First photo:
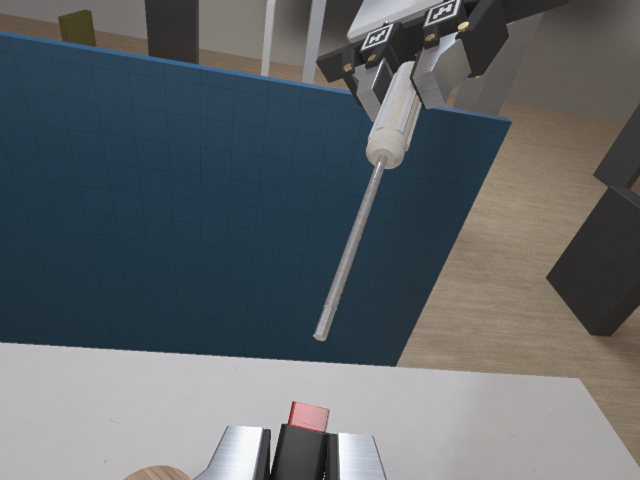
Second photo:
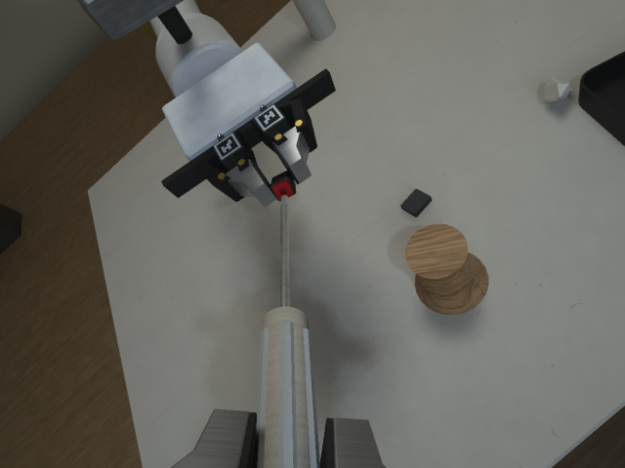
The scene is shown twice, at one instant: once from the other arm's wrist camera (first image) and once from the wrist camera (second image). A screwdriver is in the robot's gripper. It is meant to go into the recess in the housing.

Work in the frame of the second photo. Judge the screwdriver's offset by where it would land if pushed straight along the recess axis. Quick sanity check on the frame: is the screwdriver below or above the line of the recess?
Above

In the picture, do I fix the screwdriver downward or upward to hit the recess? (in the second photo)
Fix it downward in the picture.

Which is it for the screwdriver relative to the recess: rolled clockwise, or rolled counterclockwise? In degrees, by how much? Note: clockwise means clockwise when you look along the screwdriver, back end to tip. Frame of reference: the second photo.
Hard to tell from this view: probably between 34° clockwise and 2° clockwise. A closer look or another angle would help.

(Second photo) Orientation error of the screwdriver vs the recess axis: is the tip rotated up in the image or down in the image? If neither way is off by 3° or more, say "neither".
Up

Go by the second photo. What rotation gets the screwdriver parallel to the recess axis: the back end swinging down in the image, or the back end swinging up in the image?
Up
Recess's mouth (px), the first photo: (311, 405)
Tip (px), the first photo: (319, 338)
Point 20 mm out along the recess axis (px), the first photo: (326, 332)
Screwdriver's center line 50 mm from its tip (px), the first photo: (362, 215)
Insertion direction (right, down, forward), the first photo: [-0.20, 0.89, -0.40]
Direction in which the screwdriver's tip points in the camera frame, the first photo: [-0.32, 0.74, -0.59]
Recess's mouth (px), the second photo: (283, 191)
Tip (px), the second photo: (284, 197)
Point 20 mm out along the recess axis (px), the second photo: (282, 201)
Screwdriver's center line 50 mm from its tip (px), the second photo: (284, 256)
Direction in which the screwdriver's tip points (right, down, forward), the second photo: [-0.06, -0.59, 0.81]
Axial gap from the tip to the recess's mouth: 17.8 mm
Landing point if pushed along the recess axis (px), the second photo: (285, 189)
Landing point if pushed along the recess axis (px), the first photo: (305, 404)
